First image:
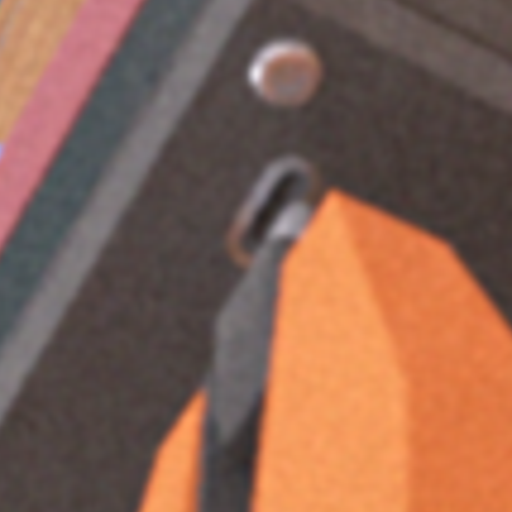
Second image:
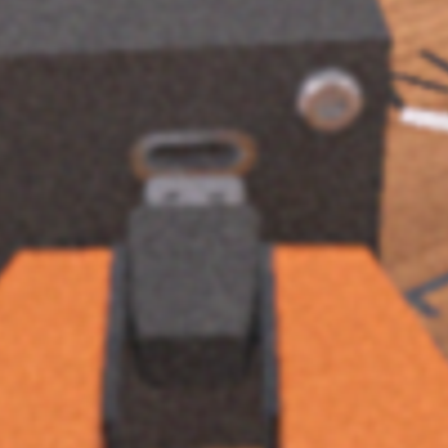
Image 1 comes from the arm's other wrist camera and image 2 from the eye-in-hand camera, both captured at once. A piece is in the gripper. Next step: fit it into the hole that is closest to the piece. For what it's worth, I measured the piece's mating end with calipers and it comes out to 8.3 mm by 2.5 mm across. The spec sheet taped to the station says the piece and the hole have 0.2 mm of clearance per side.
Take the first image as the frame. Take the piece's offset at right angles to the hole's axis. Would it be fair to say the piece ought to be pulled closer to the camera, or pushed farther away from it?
pulled
